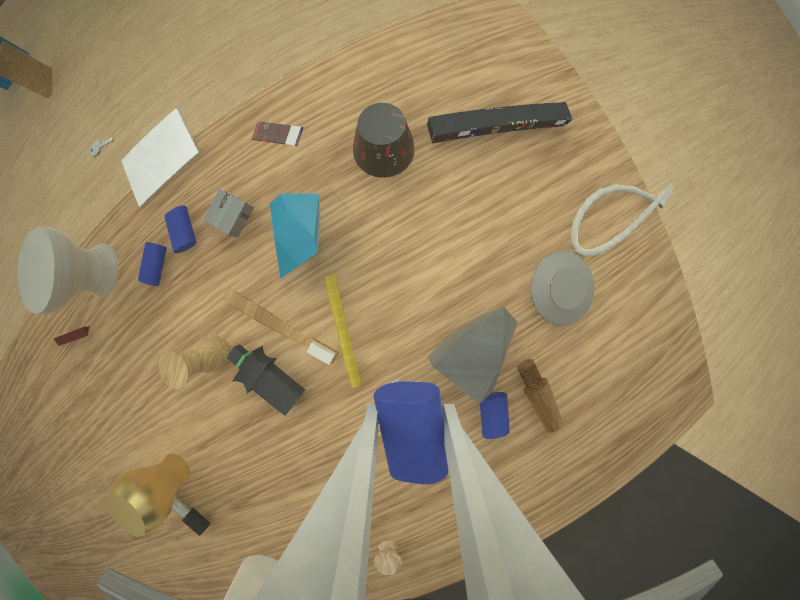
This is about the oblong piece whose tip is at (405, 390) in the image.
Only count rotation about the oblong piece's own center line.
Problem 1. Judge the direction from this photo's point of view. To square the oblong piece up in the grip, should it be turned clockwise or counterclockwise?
counterclockwise
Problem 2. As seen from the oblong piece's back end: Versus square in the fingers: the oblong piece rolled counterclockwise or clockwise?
counterclockwise
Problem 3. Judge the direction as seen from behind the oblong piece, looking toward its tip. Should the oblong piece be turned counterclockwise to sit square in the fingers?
no
